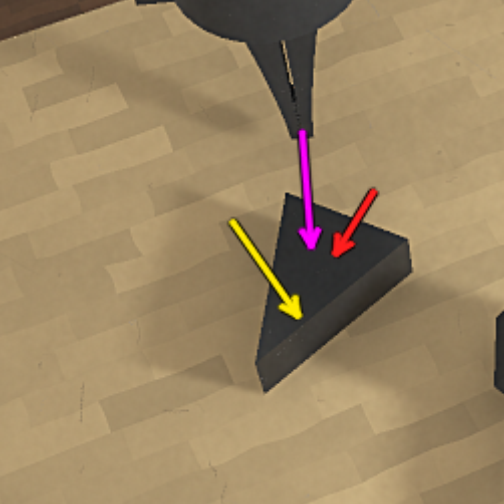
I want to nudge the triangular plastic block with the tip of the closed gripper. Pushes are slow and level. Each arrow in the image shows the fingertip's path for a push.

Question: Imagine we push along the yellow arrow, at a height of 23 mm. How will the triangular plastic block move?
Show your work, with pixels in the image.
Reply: The push goes from (232, 222) to (297, 315).
In the image, it goes mostly down.
The center of mass is at (320, 279). Projected to the push's height, it's at (318, 270).
The push's line passes left of the center of mass.
Pushing down, left of the center of mass, turns it counterclockwise.
Answer: It slides, and turns counterclockwise by about 25° (seen from above).
